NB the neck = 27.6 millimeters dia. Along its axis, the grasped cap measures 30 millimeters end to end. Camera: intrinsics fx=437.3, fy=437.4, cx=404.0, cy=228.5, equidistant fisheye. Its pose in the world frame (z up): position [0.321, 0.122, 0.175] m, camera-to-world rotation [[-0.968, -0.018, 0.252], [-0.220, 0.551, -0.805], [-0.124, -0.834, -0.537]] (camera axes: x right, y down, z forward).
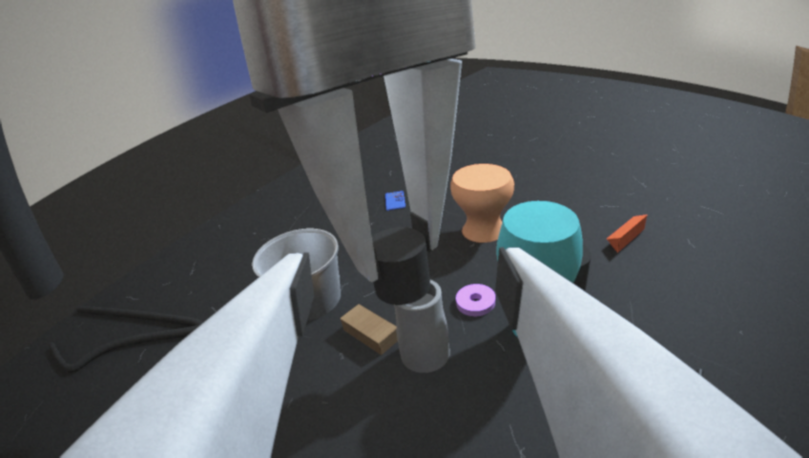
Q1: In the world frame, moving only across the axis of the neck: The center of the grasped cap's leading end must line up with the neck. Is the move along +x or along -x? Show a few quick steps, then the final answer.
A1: Move right ≈ 7.3 mm, along [-0.95, -0.31, 0.00]
Move to the far side ≈ -4.8 mm, along [0.31, -0.95, 0.00]
x: 7.3 × -0.95 + -4.8 × 0.31 = -8.4 mm
Final answer: -x
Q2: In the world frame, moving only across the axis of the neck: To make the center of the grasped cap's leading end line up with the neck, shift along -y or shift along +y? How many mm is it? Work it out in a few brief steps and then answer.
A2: Move right ≈ 7.3 mm, along [-0.95, -0.31, 0.00]
Move to the far side ≈ -4.8 mm, along [0.31, -0.95, 0.00]
y: 7.3 × -0.31 + -4.8 × -0.95 = 2.3 mm
Final answer: 2.3 mm +y
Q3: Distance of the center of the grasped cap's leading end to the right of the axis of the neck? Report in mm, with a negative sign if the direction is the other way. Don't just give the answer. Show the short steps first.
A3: Lower end at [402, 286], neck at [416, 292]
Gap along the axis ≈ 2.2 mm
Pushed straight on, it lands at [403, 289]
Its miss has a component of 12.8 px left
Scale that way ≈ 1.76 px/mm
Offset = 12.8 / 1.76 = 7.3 mm
Final answer: -7.3
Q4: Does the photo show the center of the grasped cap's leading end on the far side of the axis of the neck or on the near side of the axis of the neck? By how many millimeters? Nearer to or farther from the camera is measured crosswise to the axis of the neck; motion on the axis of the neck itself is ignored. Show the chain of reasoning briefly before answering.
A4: Lower end at [402, 286], neck at [416, 292]
Gap along the axis ≈ 2.2 mm
Pushed straight on, it lands at [403, 289]
Its miss has a component of 5.5 px to the far side
Scale that way ≈ 1.14 px/mm
Offset = 5.5 / 1.14 = 4.8 mm
Final answer: 4.8 mm to the far side
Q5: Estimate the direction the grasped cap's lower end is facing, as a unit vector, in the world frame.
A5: [0.00, 0.00, -1.00]
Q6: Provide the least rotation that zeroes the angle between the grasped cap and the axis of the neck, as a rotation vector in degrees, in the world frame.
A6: [0, 0, 0]
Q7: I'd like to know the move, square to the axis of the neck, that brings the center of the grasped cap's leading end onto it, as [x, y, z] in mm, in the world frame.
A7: [-8.4, 2.3, 0.0]
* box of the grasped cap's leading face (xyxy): [375, 269, 430, 305]
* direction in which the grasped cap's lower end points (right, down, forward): [0.12, 0.83, 0.54]
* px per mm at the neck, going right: 1.8
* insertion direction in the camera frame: [0.12, 0.83, 0.54]
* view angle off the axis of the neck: 49 degrees
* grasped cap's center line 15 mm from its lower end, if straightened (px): [399, 265]
